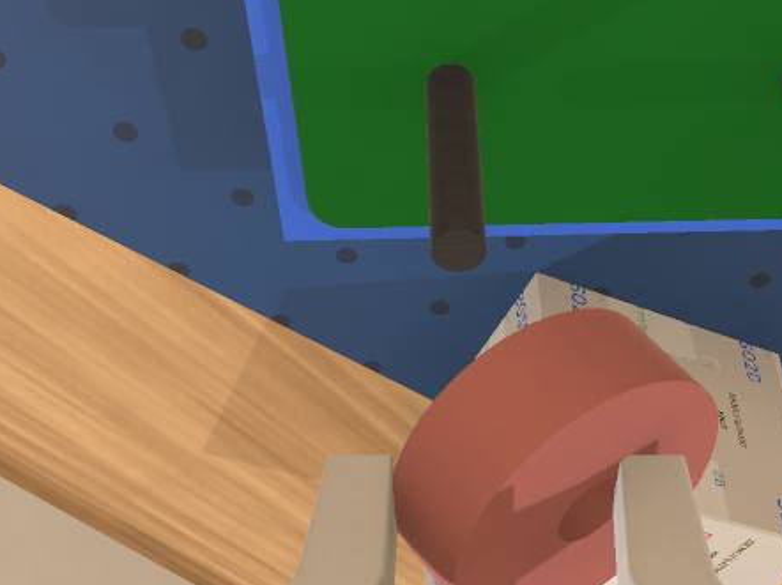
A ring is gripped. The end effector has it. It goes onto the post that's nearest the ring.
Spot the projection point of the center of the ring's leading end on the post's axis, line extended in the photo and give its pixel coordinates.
(471, 494)
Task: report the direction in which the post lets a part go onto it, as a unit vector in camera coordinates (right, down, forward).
[-0.06, -0.80, 0.59]
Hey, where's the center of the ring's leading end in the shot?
(522, 436)
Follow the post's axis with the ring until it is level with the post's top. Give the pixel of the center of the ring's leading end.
(501, 189)
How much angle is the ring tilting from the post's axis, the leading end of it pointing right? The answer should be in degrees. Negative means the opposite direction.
-31.4
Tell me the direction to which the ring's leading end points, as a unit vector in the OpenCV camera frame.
[-0.57, -0.65, 0.50]
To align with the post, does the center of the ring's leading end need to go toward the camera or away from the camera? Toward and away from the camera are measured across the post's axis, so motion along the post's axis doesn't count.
Away
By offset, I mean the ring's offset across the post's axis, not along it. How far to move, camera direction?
11.8 mm away from the camera.
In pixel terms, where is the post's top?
(458, 251)
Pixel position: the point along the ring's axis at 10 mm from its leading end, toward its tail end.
(570, 488)
